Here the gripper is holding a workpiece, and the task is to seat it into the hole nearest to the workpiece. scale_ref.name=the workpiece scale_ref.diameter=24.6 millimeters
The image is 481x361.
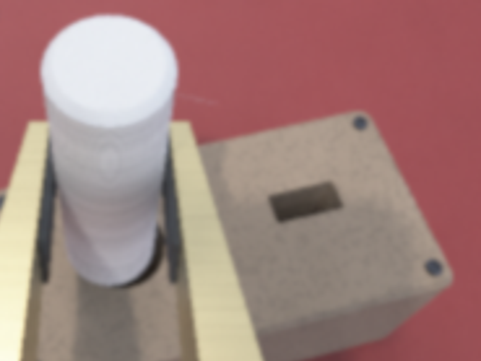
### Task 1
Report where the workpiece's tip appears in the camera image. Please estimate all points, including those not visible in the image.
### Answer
[109, 244]

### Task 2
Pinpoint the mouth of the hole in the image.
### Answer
[122, 245]

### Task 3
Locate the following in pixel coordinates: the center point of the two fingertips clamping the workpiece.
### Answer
[109, 138]

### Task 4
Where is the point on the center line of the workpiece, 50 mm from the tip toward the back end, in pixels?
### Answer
[109, 164]

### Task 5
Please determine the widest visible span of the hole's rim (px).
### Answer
87 px

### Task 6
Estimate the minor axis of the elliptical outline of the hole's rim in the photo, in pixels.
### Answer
83 px

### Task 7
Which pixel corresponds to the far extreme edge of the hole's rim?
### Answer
[122, 205]

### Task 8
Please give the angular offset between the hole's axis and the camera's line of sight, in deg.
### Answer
21°

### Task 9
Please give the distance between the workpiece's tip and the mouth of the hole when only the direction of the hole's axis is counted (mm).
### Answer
2.3 mm

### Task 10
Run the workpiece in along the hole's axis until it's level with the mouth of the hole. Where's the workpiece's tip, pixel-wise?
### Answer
[109, 247]

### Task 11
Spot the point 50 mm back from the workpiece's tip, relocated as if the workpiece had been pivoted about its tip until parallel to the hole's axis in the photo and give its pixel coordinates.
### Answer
[109, 164]

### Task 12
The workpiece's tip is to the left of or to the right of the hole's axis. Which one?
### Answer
left

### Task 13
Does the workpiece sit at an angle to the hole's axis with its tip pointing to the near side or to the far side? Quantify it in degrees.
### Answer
0°
